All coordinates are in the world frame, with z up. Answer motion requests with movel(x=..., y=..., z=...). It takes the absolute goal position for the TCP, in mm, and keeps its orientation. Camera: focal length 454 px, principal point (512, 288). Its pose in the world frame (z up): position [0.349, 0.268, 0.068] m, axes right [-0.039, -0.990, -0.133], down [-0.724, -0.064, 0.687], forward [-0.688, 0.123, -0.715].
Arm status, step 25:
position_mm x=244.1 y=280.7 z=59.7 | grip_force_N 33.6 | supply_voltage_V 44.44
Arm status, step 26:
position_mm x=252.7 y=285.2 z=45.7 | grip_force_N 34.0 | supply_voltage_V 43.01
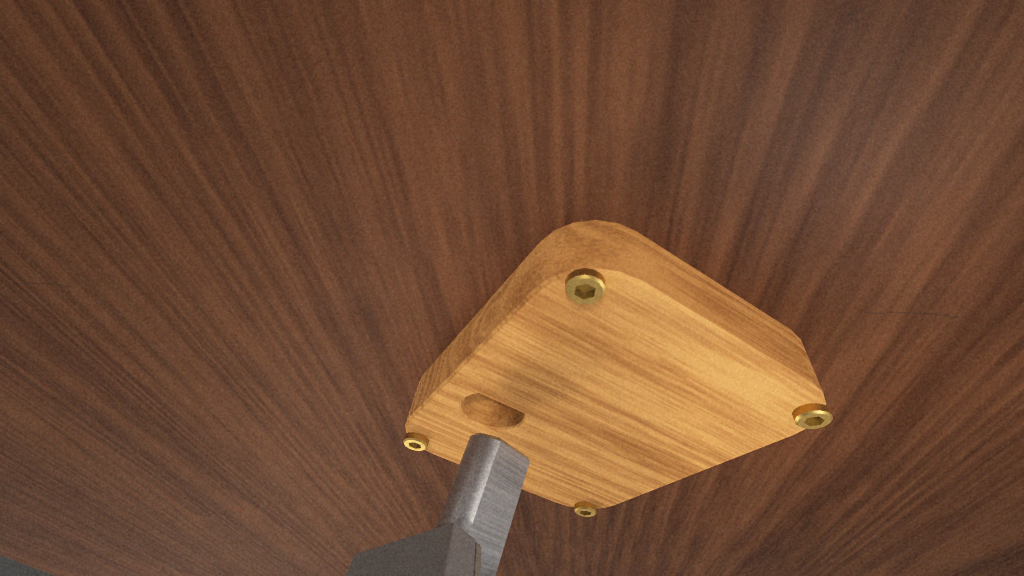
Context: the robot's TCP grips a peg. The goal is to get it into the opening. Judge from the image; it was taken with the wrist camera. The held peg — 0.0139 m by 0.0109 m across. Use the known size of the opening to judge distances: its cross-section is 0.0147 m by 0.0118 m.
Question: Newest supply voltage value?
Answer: 43.01 V

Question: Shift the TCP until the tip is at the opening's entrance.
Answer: movel(x=250.7, y=288.9, z=37.0)

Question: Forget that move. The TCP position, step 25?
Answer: x=244.1 y=280.7 z=59.7
